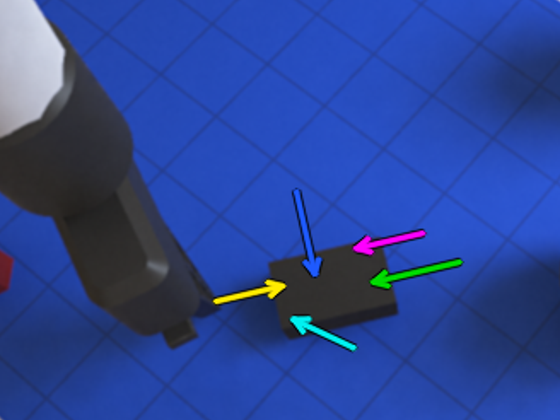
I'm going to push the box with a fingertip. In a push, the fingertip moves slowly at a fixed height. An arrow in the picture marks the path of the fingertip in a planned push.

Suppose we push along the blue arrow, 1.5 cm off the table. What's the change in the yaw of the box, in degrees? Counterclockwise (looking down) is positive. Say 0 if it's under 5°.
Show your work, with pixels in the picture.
The push goes from (296, 191) to (315, 274).
In the picture, it goes mostly down.
The center of mass is at (334, 288).
The push's line passes left of the center of mass.
Pushing down, left of the center of mass, turns it counterclockwise.
Answer: 17
